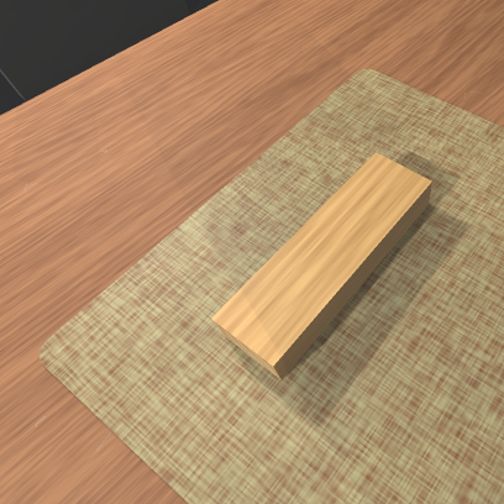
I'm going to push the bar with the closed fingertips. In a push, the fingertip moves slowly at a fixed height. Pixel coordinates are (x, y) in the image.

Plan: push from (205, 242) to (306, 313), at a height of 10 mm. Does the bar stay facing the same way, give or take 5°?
No.
